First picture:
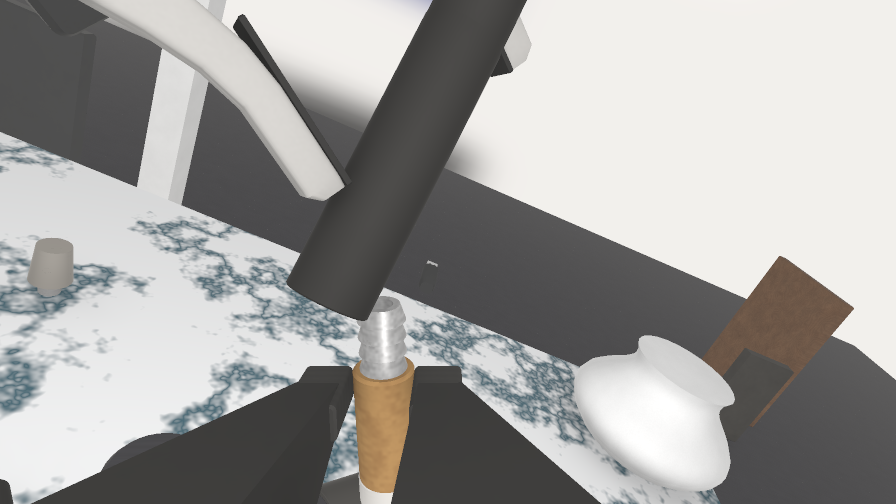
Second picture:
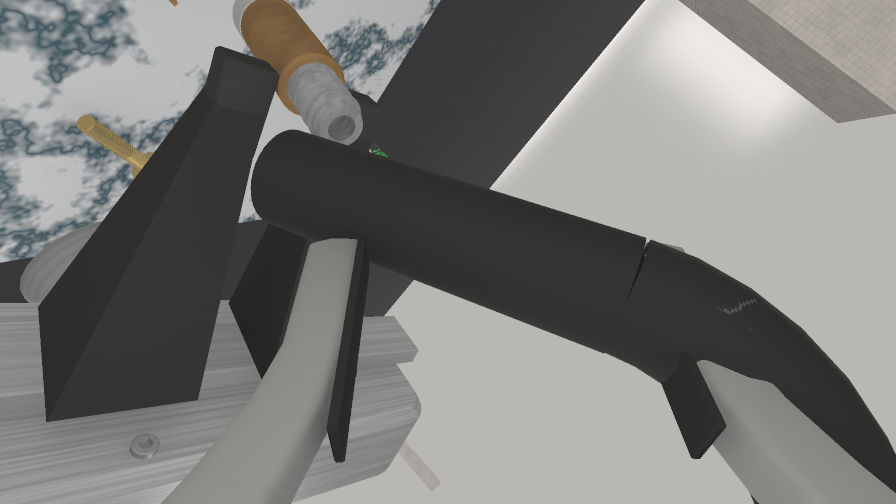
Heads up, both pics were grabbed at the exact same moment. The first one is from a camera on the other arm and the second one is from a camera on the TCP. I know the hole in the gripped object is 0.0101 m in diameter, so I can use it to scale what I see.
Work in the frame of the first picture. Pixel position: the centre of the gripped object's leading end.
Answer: [326, 301]

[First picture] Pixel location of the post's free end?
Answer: [380, 303]

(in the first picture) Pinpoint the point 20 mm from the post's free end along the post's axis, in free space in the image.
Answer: [376, 203]

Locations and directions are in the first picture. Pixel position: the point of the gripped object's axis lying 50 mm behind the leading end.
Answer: [453, 55]

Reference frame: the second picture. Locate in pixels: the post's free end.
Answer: [341, 128]

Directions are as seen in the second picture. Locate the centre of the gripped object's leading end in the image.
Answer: [285, 177]

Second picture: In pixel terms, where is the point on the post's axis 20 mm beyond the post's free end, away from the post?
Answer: [393, 201]

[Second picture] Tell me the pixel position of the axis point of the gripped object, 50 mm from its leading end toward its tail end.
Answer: [594, 285]

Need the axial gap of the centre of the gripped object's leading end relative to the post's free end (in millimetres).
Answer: 4.4 mm

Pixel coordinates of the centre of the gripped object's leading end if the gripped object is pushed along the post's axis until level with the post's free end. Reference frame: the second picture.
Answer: [277, 161]

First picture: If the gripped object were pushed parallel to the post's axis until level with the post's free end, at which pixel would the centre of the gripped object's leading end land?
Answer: [328, 324]

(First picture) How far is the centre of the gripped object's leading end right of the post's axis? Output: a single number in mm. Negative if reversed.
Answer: -9.8

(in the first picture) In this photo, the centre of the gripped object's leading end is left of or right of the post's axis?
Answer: left

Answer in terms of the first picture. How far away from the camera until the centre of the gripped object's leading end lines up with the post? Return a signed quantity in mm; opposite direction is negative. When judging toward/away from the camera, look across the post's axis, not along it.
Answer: 7.0

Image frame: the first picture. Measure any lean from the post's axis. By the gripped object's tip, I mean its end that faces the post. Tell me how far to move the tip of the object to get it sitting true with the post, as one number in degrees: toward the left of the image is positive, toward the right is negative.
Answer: -30.3°

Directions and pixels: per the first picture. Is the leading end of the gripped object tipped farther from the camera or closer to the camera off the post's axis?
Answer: closer

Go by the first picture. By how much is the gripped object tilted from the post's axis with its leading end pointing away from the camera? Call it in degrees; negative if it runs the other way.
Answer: -17.0
